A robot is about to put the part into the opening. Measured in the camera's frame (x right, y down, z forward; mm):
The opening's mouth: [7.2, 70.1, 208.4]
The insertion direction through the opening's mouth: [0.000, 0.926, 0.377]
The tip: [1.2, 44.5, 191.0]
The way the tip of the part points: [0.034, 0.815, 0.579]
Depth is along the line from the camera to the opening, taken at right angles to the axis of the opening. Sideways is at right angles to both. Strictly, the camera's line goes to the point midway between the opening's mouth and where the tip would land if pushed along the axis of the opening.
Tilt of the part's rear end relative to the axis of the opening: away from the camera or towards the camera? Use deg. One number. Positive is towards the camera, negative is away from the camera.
13
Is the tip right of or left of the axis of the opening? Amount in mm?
left, 6 mm
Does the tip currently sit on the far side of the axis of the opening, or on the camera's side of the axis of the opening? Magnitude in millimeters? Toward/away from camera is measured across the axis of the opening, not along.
camera's side, 7 mm
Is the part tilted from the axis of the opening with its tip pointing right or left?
right
